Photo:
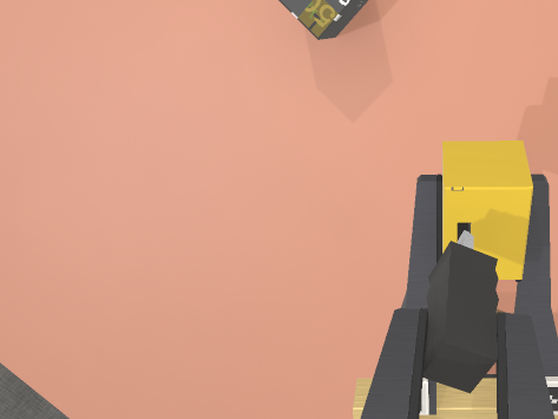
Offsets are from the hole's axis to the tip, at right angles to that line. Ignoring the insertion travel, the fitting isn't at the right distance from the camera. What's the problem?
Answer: It's too close to the camera.
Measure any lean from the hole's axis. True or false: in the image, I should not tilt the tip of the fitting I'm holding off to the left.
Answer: False
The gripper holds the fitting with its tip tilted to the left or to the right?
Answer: The tip is tilted to the right.
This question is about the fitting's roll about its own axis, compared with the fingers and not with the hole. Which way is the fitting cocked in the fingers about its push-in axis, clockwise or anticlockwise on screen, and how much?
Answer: clockwise, 24°
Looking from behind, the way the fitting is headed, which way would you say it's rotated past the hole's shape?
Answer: Clockwise.
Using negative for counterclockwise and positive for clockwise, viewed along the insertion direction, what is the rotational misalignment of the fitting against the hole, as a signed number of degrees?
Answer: +24°
